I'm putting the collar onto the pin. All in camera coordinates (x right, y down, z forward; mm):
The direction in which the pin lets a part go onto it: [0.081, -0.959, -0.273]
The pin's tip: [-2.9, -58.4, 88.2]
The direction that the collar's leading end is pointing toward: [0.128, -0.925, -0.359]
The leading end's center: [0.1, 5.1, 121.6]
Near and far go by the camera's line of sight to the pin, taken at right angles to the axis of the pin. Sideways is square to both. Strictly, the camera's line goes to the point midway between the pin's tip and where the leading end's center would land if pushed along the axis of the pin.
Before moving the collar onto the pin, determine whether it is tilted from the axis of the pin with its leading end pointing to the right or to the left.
Right
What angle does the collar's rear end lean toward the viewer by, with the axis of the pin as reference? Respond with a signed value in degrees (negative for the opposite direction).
-5
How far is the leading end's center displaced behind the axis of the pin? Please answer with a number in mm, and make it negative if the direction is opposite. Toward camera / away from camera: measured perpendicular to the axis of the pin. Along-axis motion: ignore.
+15
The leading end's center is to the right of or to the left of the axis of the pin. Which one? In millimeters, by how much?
9 mm right
